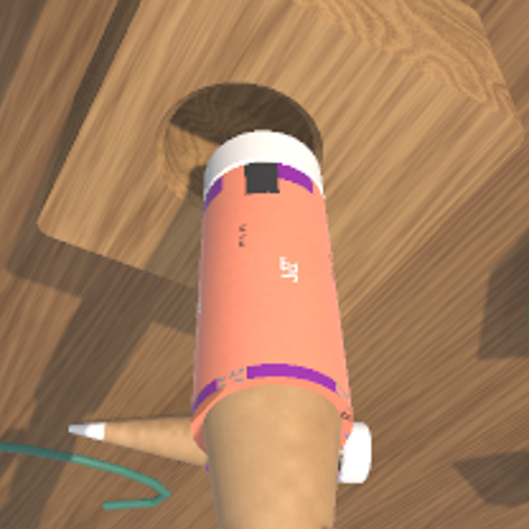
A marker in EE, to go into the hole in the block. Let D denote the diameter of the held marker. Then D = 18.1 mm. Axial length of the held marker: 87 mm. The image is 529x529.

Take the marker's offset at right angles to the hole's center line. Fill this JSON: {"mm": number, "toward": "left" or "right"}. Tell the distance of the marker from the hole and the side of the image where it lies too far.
{"mm": 3.8, "toward": "right"}
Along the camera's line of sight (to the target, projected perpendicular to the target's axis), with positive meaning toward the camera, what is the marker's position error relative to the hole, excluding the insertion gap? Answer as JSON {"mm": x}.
{"mm": -3.5}
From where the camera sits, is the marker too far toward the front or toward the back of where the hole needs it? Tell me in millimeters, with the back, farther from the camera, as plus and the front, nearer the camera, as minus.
+3.5 mm
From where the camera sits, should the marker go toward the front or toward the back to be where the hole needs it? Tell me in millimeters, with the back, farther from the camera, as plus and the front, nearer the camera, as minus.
-3.5 mm
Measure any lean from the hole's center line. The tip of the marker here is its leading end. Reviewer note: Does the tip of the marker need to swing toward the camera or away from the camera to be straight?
The tip needs to swing 3° toward the camera.
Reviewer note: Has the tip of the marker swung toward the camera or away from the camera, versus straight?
The tip has swung 3° away from the camera.
